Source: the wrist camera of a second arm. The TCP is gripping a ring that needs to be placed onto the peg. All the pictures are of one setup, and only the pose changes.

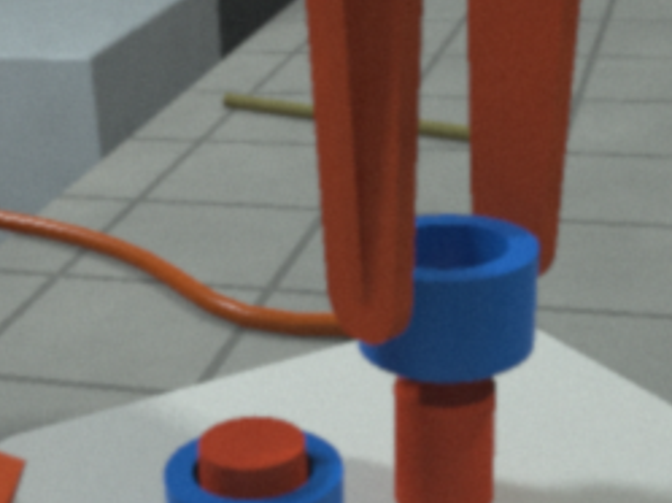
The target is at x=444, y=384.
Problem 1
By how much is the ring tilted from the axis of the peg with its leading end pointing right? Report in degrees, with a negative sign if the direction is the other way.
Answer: 0.0

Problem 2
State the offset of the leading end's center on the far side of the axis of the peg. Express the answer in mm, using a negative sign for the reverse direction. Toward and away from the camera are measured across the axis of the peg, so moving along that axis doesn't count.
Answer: 0

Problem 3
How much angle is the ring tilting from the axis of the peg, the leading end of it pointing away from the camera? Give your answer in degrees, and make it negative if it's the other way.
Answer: 0.0

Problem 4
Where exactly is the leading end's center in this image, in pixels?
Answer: x=445, y=343

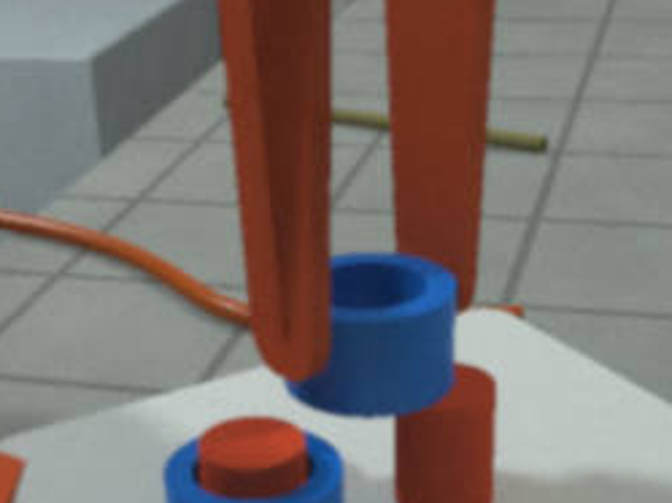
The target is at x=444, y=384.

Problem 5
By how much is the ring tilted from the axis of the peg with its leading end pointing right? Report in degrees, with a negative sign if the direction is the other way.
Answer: 0.0

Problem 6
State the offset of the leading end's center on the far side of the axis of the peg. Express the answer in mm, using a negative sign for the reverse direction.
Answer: 2

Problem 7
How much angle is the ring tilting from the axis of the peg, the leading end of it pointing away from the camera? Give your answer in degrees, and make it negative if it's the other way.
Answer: 0.0

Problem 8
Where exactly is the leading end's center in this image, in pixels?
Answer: x=368, y=378

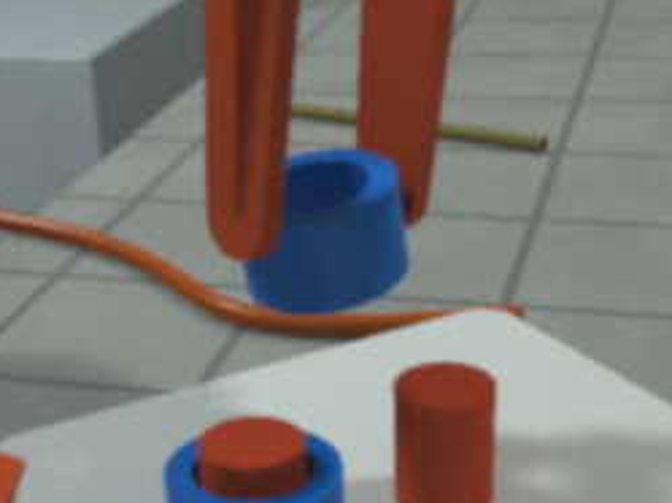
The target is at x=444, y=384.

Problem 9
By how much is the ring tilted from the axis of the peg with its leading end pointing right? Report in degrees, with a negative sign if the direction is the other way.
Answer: 7.0

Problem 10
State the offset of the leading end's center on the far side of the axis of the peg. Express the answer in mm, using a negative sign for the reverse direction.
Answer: 19

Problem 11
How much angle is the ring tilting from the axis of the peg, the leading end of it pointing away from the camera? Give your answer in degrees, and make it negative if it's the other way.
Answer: 6.5

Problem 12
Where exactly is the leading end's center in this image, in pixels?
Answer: x=327, y=273

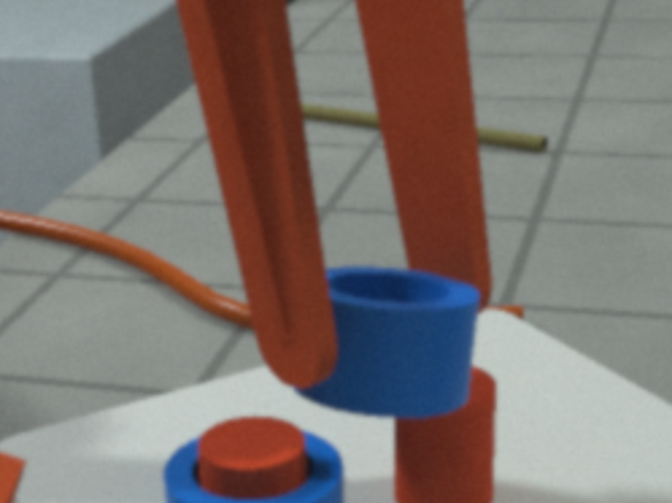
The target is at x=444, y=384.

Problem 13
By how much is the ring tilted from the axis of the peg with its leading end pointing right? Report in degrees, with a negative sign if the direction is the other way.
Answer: -5.5

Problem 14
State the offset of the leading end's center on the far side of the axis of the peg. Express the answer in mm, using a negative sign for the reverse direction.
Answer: -8

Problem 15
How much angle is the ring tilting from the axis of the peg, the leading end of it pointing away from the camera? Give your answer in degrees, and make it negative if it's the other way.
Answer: -10.3

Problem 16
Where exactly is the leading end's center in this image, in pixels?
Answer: x=378, y=390

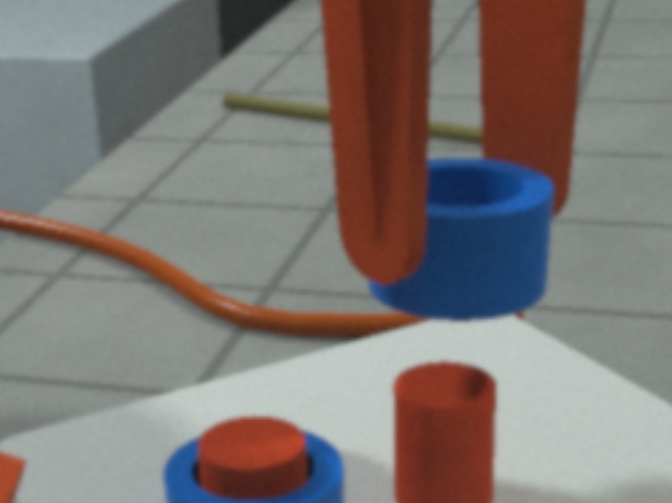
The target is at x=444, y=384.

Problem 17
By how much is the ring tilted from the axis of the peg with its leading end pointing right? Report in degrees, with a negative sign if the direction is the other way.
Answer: -1.3

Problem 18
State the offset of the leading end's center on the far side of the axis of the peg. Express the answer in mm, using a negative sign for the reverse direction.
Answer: 4

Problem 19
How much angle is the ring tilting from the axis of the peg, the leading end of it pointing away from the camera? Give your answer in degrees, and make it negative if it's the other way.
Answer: -0.4

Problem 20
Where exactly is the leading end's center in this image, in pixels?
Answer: x=456, y=286
